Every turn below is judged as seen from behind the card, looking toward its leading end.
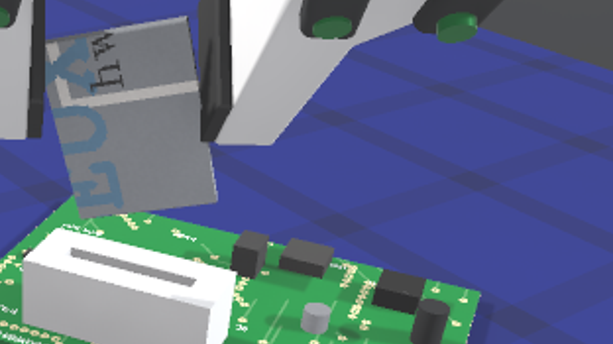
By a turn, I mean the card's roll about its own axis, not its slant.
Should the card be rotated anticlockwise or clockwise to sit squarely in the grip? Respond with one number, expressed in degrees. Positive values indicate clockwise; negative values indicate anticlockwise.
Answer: -11
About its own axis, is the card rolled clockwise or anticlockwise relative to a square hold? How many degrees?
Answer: Clockwise, 11 degrees
